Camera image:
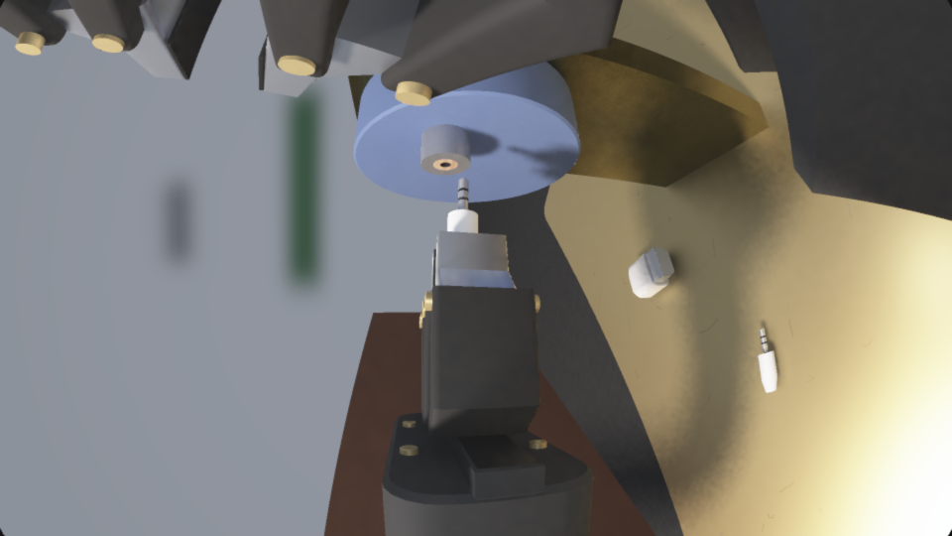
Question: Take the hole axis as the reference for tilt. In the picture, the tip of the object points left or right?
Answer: right
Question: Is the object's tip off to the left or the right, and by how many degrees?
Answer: The right, 2.1°
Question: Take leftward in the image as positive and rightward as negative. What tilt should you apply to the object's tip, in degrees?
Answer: 2.1°
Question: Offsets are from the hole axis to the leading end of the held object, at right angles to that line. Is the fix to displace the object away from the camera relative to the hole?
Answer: Yes
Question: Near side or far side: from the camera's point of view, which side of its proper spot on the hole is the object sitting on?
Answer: Near side
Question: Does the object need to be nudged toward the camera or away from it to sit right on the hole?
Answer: Away from it
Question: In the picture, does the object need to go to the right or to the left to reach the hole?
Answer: It needs to go to the left.
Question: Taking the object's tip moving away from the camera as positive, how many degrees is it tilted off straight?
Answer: 5.3°
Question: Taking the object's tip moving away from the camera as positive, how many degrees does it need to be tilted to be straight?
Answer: -5.3°
